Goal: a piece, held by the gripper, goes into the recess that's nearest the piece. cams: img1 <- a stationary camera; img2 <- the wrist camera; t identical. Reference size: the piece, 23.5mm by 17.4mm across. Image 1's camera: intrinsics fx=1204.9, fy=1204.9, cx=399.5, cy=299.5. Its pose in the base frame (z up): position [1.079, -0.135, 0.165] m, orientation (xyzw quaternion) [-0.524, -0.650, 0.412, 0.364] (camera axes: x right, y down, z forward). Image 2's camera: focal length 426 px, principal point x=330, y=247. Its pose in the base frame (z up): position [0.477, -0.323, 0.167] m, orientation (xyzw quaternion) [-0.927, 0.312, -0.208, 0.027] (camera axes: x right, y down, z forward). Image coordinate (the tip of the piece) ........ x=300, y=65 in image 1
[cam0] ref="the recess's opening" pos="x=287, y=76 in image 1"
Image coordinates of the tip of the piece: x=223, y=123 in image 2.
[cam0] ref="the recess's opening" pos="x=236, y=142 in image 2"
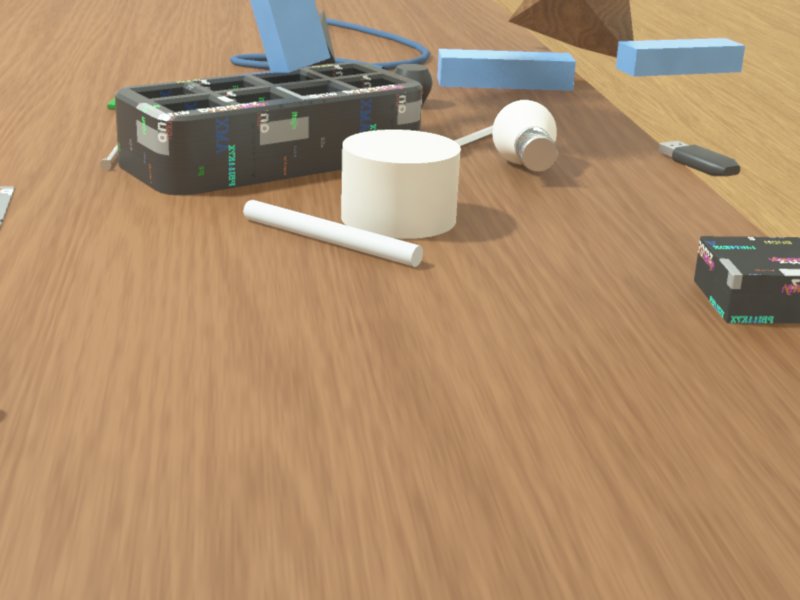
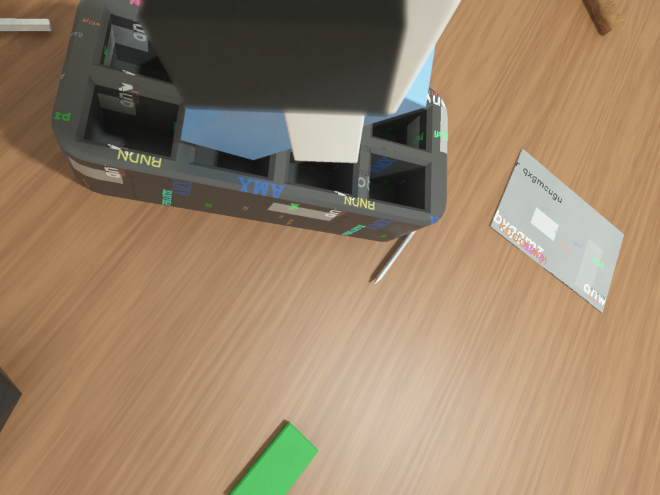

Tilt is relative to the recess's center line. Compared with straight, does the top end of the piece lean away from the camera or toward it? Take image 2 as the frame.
toward
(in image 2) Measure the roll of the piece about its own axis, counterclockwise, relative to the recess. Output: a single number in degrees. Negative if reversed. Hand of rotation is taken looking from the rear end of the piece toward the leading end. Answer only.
+1
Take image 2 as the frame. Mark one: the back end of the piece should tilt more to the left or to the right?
left
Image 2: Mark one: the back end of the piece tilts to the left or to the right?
right
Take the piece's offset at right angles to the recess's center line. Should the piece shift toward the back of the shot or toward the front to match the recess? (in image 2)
Toward the front
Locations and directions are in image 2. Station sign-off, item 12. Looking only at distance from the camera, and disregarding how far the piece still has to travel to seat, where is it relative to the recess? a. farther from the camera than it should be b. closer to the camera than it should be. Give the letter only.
a
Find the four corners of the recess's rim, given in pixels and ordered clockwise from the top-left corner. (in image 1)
x=256, y=75, x=299, y=70, x=319, y=78, x=275, y=83
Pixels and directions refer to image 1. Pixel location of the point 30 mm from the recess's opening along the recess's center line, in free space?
x=288, y=12
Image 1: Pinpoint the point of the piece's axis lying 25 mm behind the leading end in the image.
x=285, y=13
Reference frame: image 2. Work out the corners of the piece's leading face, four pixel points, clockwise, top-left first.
x=189, y=83, x=261, y=108, x=253, y=160, x=180, y=140
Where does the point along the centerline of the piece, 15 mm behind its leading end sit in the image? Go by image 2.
x=239, y=113
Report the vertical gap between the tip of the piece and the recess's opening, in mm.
5 mm
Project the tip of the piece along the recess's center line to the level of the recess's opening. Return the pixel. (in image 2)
x=220, y=130
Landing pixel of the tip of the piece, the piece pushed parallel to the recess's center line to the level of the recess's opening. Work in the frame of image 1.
x=300, y=76
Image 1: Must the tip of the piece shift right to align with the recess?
no
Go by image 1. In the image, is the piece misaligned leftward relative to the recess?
No
